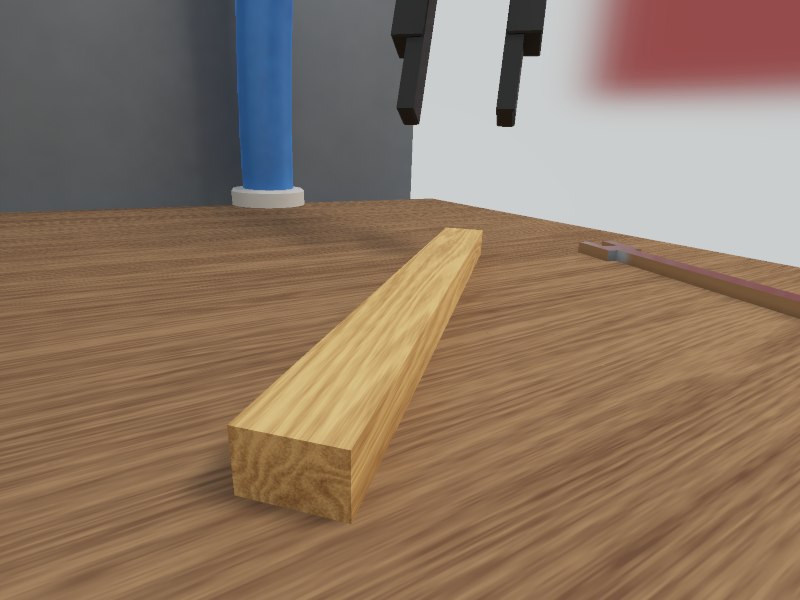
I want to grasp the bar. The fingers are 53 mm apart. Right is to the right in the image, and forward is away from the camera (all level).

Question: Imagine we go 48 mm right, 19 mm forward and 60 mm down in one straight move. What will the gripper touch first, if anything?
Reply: Nothing
